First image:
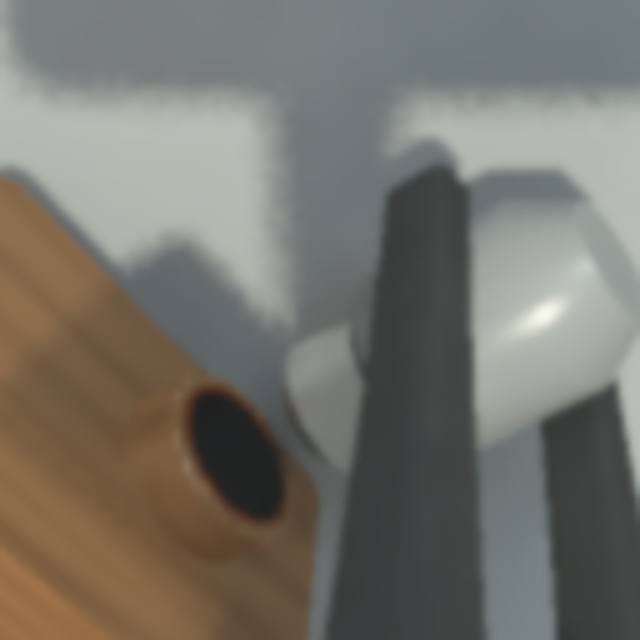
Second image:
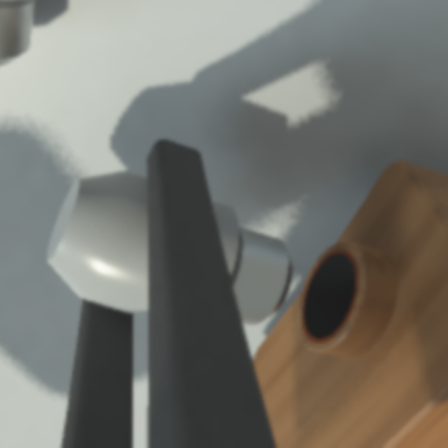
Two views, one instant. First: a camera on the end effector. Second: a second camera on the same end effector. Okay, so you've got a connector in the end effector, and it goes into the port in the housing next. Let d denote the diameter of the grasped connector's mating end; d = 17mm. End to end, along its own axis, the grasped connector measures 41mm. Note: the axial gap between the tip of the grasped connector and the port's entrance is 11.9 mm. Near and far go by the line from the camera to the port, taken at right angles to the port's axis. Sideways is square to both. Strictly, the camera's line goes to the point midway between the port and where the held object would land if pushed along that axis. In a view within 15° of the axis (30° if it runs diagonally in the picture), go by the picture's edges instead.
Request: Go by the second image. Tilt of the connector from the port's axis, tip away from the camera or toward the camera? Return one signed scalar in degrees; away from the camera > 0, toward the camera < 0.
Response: 0.3

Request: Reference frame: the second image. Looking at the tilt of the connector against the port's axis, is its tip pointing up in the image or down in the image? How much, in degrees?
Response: Down, 0.3 degrees

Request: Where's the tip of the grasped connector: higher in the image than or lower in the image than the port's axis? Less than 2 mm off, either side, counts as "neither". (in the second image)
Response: neither

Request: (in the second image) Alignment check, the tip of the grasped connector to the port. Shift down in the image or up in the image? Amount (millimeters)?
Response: 0 mm
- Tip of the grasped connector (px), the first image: [315, 417]
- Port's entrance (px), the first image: [237, 455]
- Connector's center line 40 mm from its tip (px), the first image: [609, 264]
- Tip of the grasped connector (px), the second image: [275, 284]
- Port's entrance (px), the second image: [328, 295]
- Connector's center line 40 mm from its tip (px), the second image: [66, 220]
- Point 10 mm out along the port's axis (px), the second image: [283, 285]
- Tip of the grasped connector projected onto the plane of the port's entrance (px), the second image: [328, 296]
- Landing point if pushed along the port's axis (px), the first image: [237, 456]
